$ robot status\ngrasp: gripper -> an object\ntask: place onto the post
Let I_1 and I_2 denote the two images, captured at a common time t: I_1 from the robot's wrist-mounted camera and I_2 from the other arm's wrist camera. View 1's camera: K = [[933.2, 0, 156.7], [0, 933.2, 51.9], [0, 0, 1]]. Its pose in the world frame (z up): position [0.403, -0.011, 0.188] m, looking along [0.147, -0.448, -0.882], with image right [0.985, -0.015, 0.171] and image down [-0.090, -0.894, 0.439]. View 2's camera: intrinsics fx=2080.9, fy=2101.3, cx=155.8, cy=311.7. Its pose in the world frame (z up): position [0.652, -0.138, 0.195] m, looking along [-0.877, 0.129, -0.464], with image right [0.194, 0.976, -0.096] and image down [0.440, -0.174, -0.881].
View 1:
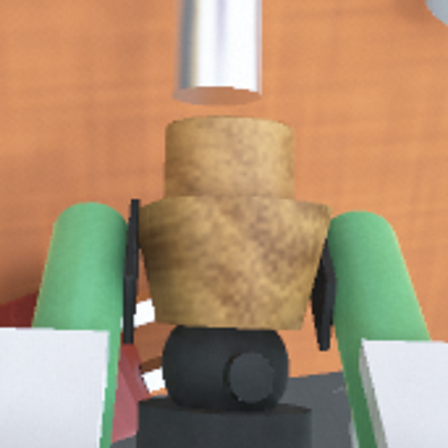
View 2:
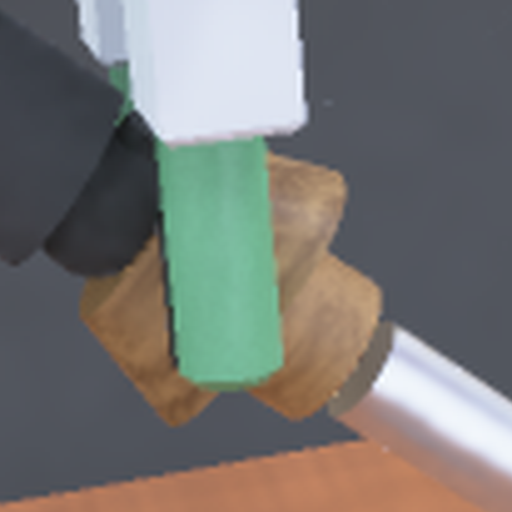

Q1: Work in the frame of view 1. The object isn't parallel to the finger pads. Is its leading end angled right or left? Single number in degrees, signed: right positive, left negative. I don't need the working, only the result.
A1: 0
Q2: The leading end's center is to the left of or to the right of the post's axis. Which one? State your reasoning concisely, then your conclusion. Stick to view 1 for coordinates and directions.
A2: Leading end at [229, 128], post at [216, 96]
Gap along the axis ≈ 4.9 mm
Pushed straight on, it lands at [229, 96]
Its miss has a component of 13.1 px right
Scale that way ≈ 6.53 px/mm
Offset = 13.1 / 6.53 = 2.0 mm
Final answer: Right
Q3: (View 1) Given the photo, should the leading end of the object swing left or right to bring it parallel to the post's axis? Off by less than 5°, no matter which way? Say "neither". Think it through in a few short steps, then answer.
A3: Leading end at [229, 128]
30 mm back along its center line: [225, 334]
If it were straight, that would be at [228, 334]
The difference has a component of 3.1 px left
At about 6.99 px/mm, that's 3.1 / 6.99 = 0.4 mm
Its rear end leans asin(0.4 / 30) = 1° that way, so its leading end points right
Final answer: neither
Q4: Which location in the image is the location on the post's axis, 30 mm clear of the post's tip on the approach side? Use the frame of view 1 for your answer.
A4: [214, 298]
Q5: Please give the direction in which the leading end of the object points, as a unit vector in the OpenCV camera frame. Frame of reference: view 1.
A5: [0.04, -0.96, 0.27]
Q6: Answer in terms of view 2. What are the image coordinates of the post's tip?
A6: [360, 367]
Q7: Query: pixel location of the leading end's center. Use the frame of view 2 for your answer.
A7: [333, 352]
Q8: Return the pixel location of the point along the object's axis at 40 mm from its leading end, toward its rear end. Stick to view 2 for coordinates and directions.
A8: [63, 176]
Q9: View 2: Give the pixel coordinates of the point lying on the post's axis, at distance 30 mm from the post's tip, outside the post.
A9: [164, 240]
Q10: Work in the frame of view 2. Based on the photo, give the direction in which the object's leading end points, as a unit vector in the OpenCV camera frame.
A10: [0.82, 0.52, 0.25]
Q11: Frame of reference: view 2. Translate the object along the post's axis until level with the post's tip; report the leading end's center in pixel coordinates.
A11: [364, 372]
